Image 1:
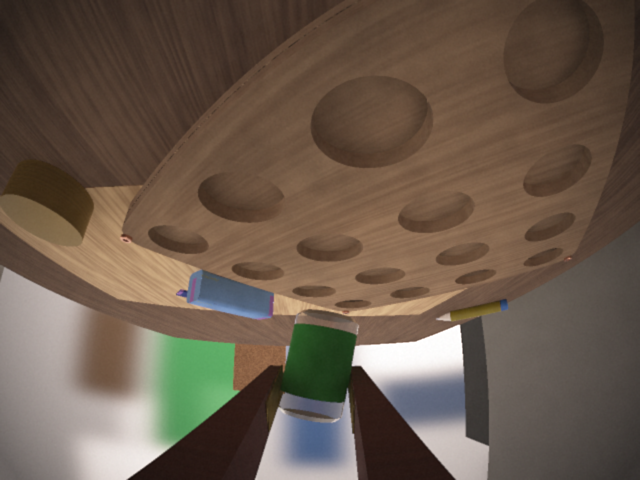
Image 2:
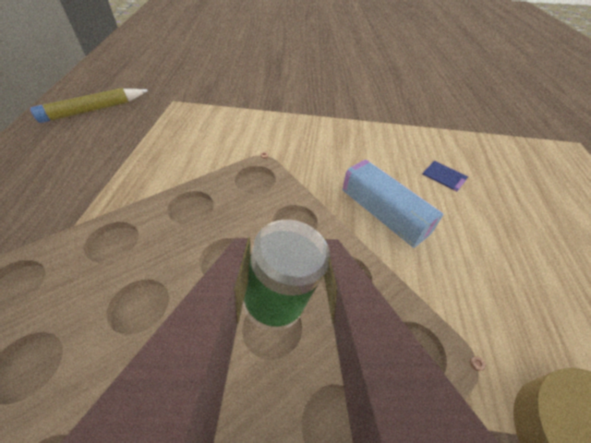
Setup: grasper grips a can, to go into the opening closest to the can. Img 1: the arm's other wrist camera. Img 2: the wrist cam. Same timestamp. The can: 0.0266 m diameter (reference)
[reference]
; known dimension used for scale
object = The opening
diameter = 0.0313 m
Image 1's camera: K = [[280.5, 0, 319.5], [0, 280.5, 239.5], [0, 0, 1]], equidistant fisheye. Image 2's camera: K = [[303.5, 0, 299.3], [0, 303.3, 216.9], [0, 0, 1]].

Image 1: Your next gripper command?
Swing the can's tail end 11 degrees right, pivoting on its leading end. Then guide it straight in.
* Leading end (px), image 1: (328, 316)
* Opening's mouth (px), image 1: (329, 249)
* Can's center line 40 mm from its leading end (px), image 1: (309, 408)
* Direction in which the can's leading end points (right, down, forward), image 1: [0.19, -0.88, 0.43]
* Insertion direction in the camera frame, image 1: [0.00, -0.90, 0.44]
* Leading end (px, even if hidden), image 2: (272, 302)
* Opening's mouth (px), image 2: (272, 327)
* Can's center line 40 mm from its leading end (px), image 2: (292, 251)
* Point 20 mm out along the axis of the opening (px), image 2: (271, 311)
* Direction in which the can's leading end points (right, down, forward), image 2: [-0.23, 0.64, 0.74]
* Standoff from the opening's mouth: 31.7 mm
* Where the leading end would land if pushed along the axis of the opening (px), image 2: (274, 329)
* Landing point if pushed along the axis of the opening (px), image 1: (327, 248)
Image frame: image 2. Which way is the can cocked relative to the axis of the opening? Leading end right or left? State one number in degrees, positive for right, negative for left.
-11
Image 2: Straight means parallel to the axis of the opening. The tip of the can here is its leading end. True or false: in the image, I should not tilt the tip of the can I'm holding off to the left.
True
